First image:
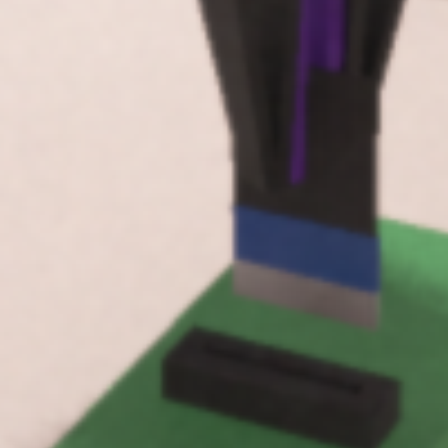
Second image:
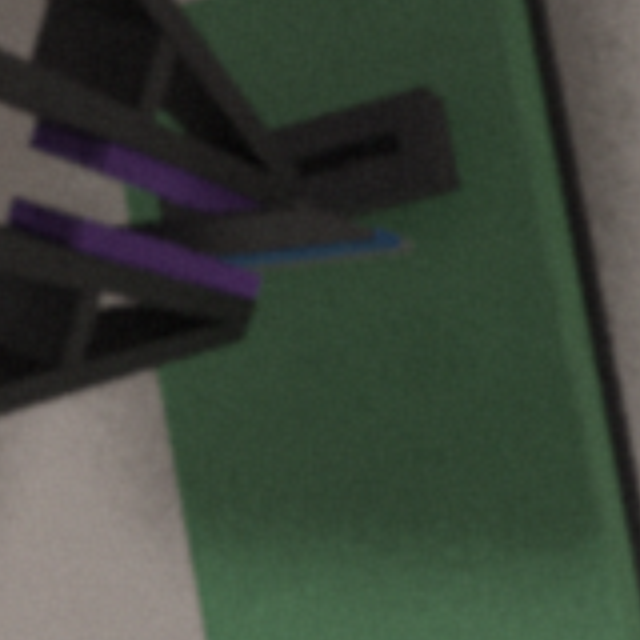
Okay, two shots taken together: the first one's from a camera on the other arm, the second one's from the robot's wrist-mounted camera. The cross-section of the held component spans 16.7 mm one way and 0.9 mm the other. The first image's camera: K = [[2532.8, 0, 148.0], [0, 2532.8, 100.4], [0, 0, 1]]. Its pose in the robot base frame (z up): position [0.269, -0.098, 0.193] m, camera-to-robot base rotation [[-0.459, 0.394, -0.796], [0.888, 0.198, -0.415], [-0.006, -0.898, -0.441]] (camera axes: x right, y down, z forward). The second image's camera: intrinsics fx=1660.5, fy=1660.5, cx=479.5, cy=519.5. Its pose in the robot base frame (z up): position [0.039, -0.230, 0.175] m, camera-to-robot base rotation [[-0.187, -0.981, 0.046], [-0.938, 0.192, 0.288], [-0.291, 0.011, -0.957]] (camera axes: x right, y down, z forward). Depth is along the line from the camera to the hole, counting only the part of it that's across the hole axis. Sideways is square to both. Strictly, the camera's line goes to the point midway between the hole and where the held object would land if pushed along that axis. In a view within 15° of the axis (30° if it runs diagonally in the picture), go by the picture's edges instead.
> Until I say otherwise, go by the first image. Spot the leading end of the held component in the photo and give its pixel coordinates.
(305, 310)
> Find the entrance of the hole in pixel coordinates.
(280, 366)
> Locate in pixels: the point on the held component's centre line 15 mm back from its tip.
(304, 173)
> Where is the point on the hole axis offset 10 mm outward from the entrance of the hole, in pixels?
(282, 279)
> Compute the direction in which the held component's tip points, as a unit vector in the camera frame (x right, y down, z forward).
[0.03, 0.94, 0.35]
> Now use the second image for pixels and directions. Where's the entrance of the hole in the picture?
(290, 170)
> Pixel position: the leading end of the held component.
(305, 260)
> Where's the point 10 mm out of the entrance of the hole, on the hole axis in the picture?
(233, 142)
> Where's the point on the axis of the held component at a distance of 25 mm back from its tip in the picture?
(170, 226)
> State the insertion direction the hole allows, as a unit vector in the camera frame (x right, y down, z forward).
[0.29, -0.01, 0.96]
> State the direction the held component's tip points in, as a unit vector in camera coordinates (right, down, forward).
[0.22, -0.07, 0.97]
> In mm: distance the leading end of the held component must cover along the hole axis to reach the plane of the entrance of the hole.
2 mm
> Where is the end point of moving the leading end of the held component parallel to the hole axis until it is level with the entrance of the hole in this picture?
(317, 264)
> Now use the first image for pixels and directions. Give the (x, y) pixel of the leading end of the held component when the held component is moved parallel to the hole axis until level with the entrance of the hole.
(304, 329)
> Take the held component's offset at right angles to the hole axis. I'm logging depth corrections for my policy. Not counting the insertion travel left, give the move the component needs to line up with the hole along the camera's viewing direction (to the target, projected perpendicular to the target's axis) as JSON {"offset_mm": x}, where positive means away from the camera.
{"offset_mm": -7}
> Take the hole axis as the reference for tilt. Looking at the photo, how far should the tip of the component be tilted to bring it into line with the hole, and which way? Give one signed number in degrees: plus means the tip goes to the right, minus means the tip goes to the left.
-2°
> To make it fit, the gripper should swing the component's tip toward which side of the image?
Left
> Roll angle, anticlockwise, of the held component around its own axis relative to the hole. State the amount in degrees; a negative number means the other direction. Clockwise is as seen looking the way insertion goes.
-7
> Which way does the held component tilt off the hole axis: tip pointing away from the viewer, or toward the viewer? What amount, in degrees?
Toward, 5 degrees
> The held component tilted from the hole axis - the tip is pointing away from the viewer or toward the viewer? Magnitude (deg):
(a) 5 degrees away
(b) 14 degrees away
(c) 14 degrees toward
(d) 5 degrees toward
d
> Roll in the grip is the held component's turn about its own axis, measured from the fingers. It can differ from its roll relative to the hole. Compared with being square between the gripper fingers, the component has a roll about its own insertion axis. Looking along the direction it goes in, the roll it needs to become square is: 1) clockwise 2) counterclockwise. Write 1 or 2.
1
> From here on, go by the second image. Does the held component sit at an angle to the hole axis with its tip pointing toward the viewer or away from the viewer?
Away
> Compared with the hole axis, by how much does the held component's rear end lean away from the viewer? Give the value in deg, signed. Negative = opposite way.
-5
